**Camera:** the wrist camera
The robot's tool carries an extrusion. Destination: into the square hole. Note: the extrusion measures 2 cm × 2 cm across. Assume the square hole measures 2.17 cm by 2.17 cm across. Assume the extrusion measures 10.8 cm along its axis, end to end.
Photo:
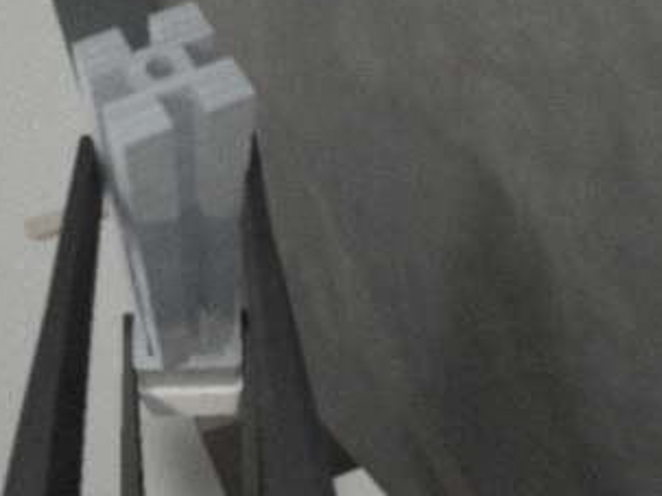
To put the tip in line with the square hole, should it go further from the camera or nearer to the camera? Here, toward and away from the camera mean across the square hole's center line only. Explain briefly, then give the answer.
Tip at [181, 325], square hole at [186, 318]
Gap along the axis ≈ 6.2 mm
Pushed straight in, it lands at [182, 333]
Its miss has a component of 14.7 px nearer to the camera
Scale that way ≈ 3.38 px/mm
Offset = 14.7 / 3.38 = 4.3 mm
Answer: further
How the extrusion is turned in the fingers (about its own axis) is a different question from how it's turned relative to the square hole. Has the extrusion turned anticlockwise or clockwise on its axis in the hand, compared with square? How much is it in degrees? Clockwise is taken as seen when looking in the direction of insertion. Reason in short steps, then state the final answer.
Across its tip, its midline runs from [147, 341] to [215, 310]
Square in the fingers, that would run from [144, 326] to [219, 324]
So it's rolled about 25° anticlockwise
Answer: anticlockwise, 25°
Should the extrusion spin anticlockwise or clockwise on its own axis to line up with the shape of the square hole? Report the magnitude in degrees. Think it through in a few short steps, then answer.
Across its tip, its midline runs from [147, 341] to [215, 310]
Matched to the square hole, that would run from [144, 326] to [219, 324]
So it's rolled about 25° anticlockwise
Answer: clockwise, 25°
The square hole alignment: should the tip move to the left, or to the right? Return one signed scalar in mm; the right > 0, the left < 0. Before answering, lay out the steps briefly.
Tip at [181, 325], square hole at [186, 318]
Gap along the axis ≈ 6.2 mm
Pushed straight in, it lands at [182, 333]
Its miss has a component of 5.3 px to the left
Scale that way ≈ 3.64 px/mm
Offset = 5.3 / 3.64 = 1.5 mm
Answer: 1.5
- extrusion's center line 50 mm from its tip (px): [174, 245]
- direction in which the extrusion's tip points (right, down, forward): [-0.03, 0.62, 0.79]
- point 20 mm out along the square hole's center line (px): [184, 291]
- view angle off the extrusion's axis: 20°
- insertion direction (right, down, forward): [-0.03, 0.61, 0.79]
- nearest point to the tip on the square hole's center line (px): [186, 310]
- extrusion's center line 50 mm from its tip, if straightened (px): [175, 245]
